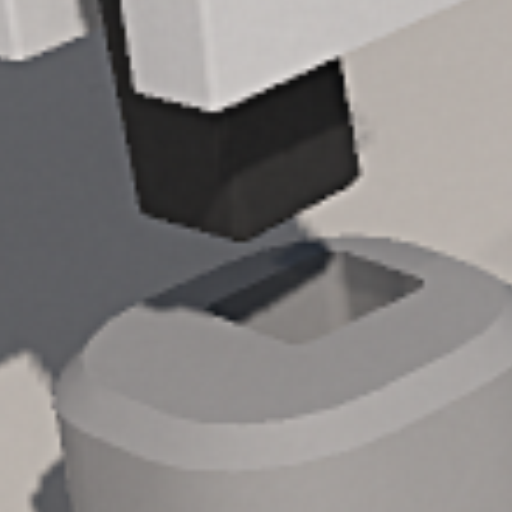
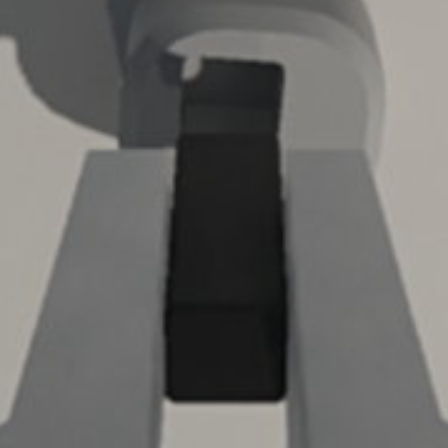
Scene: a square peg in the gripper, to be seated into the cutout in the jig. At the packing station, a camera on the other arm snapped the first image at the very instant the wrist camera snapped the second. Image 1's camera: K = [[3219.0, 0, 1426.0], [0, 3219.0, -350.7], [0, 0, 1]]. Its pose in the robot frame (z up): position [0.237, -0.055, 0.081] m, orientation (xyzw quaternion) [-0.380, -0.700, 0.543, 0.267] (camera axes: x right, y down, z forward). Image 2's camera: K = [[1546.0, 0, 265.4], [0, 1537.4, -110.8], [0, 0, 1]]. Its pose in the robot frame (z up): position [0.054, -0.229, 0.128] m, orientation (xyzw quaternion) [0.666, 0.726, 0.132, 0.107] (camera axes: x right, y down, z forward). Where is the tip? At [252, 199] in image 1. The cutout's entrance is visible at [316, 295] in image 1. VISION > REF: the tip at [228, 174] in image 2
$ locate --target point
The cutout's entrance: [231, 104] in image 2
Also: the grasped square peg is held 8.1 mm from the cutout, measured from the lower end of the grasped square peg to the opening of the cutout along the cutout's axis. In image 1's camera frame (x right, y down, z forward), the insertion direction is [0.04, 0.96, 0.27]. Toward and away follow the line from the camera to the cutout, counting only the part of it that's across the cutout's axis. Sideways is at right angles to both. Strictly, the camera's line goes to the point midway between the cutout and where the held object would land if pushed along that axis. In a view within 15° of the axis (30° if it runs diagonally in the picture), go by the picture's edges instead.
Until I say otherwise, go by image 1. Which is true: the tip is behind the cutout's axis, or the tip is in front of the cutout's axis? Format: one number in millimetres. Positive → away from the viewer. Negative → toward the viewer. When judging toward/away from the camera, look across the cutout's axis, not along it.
-1.8

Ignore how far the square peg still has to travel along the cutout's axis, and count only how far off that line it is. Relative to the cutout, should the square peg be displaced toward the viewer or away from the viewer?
Away from the viewer

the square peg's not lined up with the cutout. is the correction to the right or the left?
to the right

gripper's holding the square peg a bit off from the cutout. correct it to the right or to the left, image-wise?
to the right

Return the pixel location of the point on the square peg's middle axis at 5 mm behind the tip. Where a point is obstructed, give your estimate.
[239, 126]

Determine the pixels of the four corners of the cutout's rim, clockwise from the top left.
[198, 309], [332, 246], [432, 282], [299, 348]

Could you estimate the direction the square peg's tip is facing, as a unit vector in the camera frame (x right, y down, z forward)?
[0.06, 0.95, 0.29]

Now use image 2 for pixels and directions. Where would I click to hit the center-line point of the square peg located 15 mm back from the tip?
[226, 267]

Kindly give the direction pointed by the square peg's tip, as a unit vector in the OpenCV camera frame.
[-0.02, -0.37, 0.93]

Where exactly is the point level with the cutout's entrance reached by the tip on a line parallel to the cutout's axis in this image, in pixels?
[228, 134]

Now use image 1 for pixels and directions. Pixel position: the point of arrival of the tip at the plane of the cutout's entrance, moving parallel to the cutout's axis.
[270, 317]
